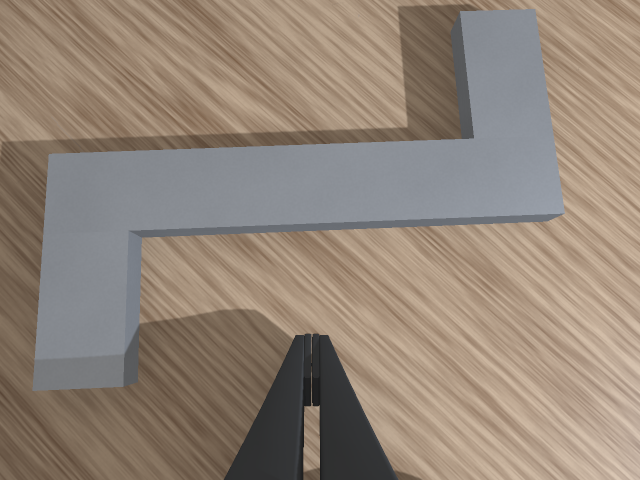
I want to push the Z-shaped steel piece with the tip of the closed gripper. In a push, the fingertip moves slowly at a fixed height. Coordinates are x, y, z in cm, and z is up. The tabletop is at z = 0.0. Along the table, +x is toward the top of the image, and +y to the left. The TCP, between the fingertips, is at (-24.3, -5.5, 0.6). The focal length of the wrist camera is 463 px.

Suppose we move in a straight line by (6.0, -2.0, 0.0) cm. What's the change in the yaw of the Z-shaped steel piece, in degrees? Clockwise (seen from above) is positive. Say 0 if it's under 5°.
-11

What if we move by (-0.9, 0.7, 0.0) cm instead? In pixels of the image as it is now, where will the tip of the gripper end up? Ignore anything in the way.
(288, 378)

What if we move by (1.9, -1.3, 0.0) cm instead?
(353, 285)

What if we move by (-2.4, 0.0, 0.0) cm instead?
(311, 432)

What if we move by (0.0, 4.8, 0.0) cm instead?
(150, 348)
